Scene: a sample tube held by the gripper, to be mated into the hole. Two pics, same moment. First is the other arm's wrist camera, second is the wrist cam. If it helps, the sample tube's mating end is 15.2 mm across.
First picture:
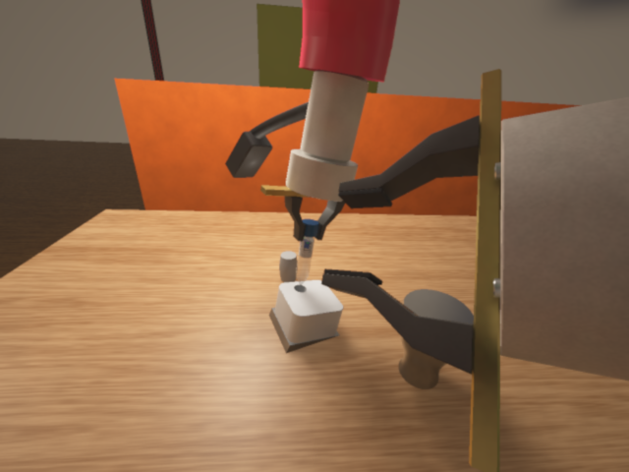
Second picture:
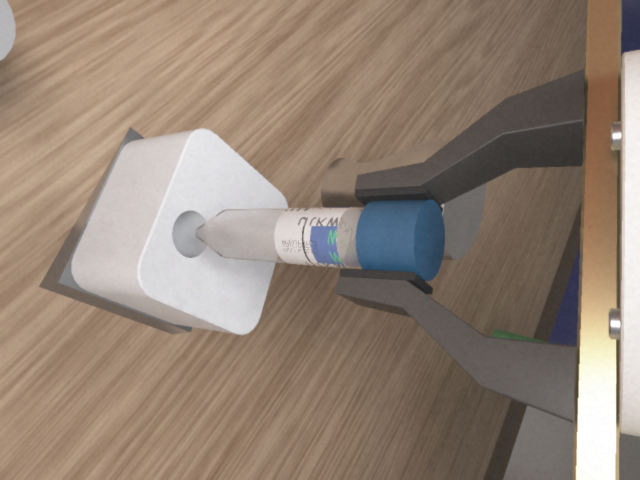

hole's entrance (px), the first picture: (300, 288)
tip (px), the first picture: (300, 284)
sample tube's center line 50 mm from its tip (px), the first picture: (306, 245)
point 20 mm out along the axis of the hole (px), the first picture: (303, 274)
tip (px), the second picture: (199, 232)
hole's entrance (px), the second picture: (191, 234)
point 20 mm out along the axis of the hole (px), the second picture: (236, 234)
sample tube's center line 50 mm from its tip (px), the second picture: (326, 237)
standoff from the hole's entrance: 5.2 mm
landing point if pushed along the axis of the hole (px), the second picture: (188, 232)
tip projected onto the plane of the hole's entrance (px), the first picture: (299, 287)

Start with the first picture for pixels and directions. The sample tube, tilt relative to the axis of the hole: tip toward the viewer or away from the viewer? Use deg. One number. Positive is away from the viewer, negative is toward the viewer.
0

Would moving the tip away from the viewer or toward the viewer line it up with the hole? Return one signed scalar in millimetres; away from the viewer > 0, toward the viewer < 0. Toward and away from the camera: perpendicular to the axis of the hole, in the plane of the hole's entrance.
-1.0

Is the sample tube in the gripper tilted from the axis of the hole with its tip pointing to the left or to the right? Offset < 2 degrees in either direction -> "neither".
right

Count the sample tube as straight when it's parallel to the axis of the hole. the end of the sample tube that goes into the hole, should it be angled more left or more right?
left

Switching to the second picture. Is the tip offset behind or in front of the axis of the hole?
in front
